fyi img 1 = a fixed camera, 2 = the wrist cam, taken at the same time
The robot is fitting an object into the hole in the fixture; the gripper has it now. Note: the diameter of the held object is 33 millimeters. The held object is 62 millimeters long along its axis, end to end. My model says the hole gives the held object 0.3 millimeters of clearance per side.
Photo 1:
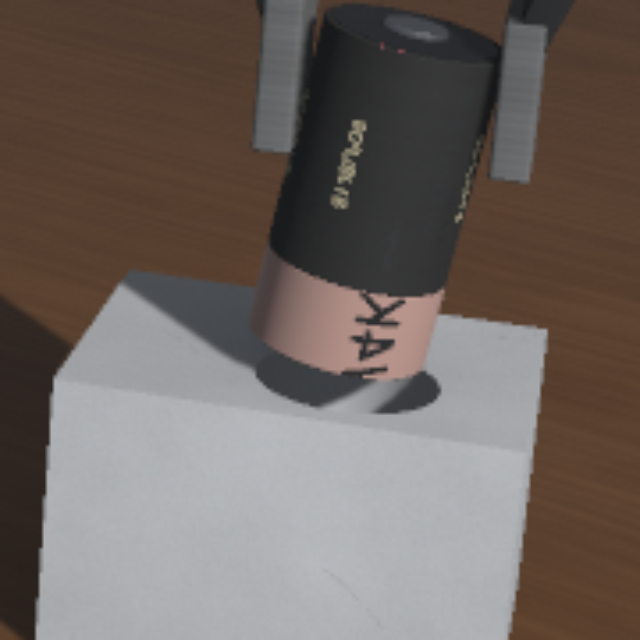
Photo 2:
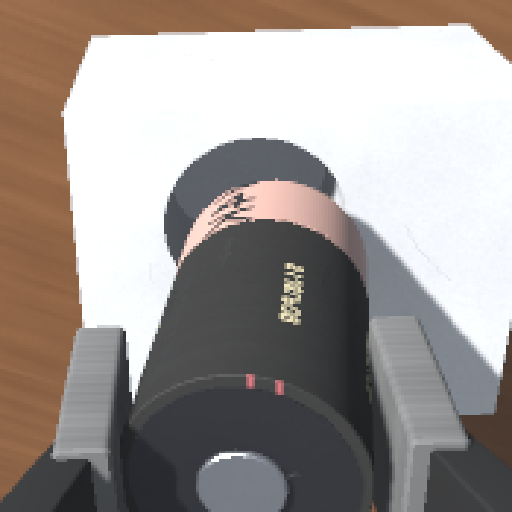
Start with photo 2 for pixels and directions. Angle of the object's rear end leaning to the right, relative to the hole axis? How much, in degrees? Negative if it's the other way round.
-8
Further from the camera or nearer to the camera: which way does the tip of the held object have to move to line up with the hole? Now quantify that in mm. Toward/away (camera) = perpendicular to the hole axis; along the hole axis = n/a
Nearer, 6.2 mm
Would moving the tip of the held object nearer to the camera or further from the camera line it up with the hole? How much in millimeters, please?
Nearer, 6.2 mm
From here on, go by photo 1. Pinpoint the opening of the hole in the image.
[347, 379]
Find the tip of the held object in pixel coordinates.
[335, 342]
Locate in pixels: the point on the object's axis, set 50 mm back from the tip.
[400, 89]
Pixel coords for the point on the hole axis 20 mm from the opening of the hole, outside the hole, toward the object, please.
[357, 276]
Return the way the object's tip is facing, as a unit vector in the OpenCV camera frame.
[-0.19, 0.94, 0.28]
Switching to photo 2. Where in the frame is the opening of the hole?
[254, 225]
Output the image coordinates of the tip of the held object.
[274, 264]
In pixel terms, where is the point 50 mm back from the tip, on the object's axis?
[249, 431]
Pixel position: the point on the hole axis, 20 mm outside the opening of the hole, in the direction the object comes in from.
[262, 276]
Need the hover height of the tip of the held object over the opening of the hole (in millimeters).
4.7 mm
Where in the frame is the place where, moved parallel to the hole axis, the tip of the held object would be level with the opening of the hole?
[272, 252]
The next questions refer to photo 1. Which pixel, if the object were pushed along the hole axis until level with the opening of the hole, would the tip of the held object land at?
[333, 366]
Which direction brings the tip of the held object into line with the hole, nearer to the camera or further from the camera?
Nearer
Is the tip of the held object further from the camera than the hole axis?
Yes
